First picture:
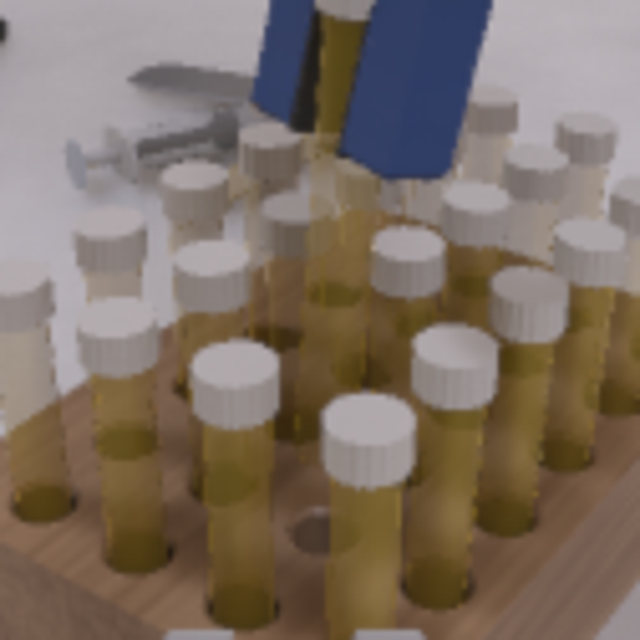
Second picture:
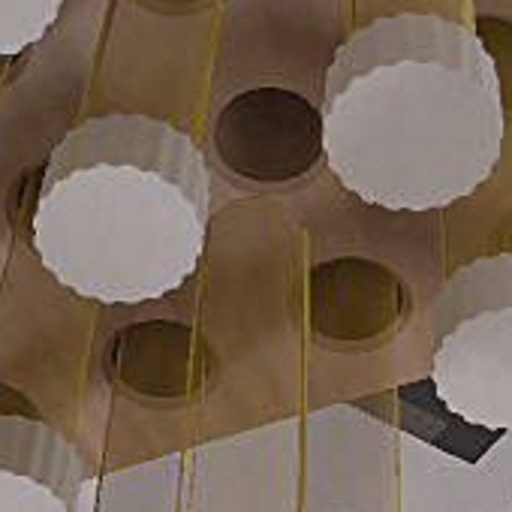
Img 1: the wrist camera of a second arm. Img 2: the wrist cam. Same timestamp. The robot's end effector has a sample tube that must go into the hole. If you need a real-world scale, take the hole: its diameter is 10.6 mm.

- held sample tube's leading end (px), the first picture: (323, 452)
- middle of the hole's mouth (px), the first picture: (324, 530)
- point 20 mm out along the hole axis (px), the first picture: (326, 427)
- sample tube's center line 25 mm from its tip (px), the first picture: (335, 308)
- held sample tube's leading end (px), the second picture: (255, 237)
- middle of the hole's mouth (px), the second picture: (268, 141)
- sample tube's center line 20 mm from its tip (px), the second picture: (247, 378)
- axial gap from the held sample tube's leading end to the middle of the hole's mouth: 15.2 mm
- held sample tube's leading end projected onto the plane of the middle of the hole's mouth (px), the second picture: (264, 142)
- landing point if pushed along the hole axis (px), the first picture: (322, 529)
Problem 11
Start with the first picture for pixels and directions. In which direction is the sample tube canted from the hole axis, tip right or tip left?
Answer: left
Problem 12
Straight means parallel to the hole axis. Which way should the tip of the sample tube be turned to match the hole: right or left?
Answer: Right
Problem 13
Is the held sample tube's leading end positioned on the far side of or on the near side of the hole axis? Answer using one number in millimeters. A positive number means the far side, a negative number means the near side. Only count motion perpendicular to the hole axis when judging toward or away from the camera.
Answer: +0.3
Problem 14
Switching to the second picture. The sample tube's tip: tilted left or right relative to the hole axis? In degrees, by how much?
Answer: left, 1 degree
